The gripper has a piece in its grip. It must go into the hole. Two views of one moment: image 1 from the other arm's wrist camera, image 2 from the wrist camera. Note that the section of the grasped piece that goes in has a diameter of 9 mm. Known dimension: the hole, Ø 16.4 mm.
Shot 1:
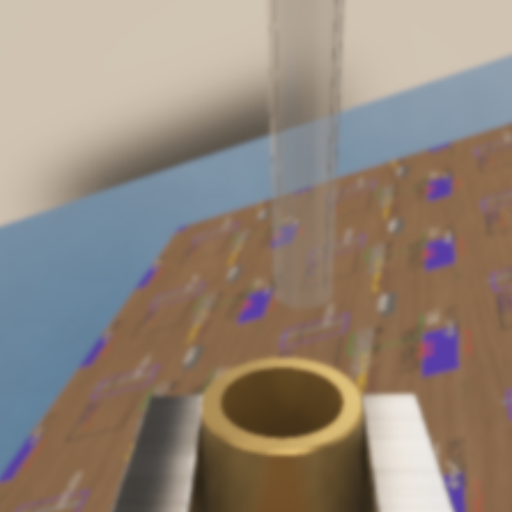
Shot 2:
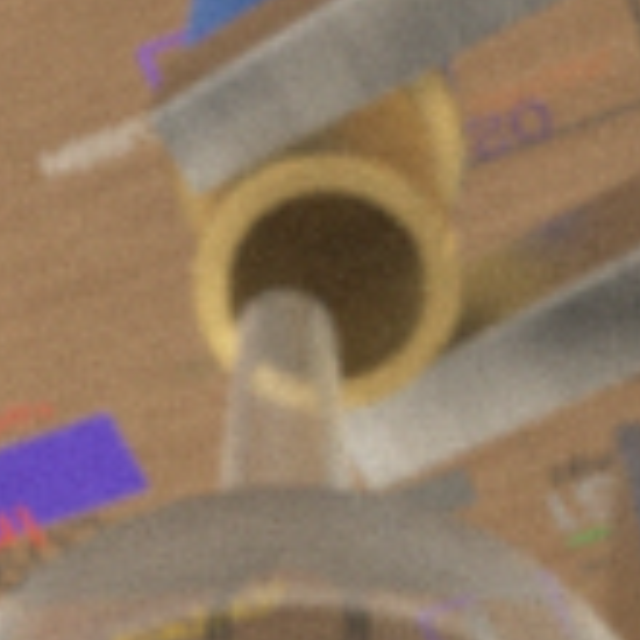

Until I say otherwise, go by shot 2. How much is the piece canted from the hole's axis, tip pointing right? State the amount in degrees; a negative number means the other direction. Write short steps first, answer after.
Tip at (284, 337)
30 mm back along its center line: (286, 507)
If it were straight, that would be at (286, 507)
The difference has a component of 0.0 px left
At about 16.17 px/mm, that's 0.0 / 16.17 = 0.0 mm
Its back end leans asin(0.0 / 30) = 0° that way
=> 0
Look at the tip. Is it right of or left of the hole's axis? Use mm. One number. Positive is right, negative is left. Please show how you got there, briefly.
Tip at (284, 337), hole at (327, 287)
Gap along the axis ≈ 14.5 mm
Pushed straight in, it lands at (283, 273)
Its miss has a component of 42.8 px left
Scale that way ≈ 12.41 px/mm
Offset = 42.8 / 12.41 = 3.4 mm
=> -3.4
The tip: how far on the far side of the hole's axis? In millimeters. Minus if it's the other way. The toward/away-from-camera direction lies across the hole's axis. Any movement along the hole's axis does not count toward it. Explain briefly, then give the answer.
Shot 2: tip at (284, 337), hole at (327, 287)
Shot 1: tip at (303, 294), hole at (282, 400)
Let g be the gap along the axis, d the offset away from shot 2's camera, and s the offset to the right in shot 2
s ≈ -3.4 mm
In shot 2 it looks 3.4 mm out along the axis: 0.33 g + 0.94 d + 0.03 s = 3.4
In shot 1 it looks 13.3 mm out along the axis: 0.82 g + 0.26 d - 0.5 s = 13.3
Solving: g = 14.6 mm, d = -1.4 mm
=> -1.4
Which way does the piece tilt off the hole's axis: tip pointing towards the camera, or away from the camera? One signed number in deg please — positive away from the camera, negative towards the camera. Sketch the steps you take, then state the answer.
If it were straight, the piece would be seen about 20° from end-on
It's seen about 20° from end-on
Its back end leans 20 - 20 = 0°
=> 0
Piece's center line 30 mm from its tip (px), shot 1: (305, 64)
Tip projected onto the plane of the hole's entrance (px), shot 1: (302, 389)
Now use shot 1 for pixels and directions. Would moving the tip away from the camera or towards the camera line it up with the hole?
Towards
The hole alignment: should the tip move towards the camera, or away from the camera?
Towards
